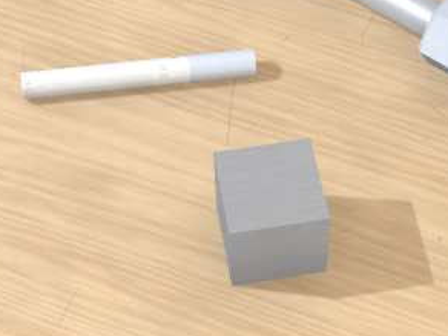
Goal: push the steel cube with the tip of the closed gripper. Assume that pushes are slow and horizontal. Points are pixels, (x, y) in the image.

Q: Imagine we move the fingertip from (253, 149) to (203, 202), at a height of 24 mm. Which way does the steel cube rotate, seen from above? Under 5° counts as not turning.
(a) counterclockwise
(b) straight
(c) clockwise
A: a
